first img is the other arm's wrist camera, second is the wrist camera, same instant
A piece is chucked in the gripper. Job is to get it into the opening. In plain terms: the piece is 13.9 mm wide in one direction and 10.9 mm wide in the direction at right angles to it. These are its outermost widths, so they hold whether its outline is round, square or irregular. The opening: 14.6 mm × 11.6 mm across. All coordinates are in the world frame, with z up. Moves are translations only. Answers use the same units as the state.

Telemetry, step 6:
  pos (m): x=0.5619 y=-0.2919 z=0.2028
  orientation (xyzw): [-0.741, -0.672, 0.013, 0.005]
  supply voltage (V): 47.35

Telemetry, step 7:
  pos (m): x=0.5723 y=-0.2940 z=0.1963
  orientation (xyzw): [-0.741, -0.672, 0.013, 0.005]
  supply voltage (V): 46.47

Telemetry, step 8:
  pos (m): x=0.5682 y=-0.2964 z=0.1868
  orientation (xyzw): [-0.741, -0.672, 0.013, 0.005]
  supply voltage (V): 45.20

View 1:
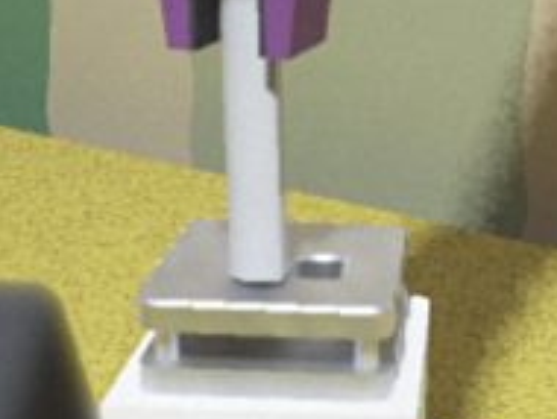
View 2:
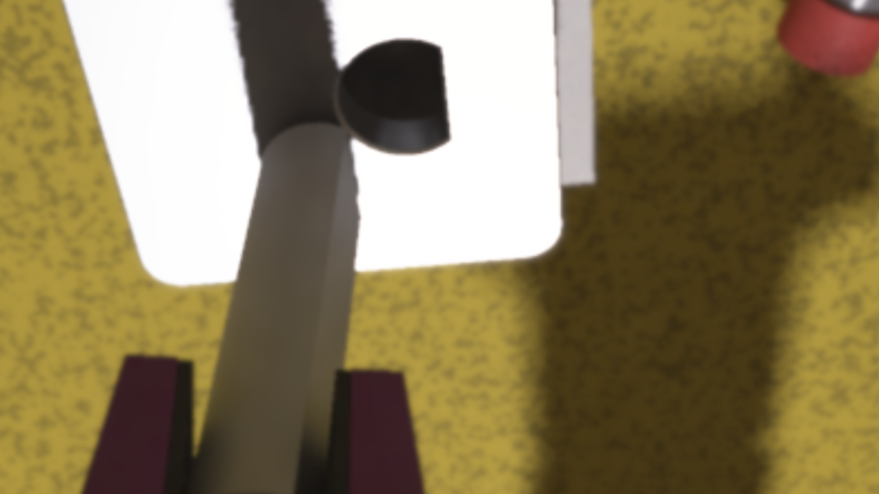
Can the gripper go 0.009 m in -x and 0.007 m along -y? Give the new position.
x=0.5592 y=-0.3034 z=0.1868
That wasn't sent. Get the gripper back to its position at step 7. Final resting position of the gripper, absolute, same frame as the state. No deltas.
x=0.5723 y=-0.2940 z=0.1963
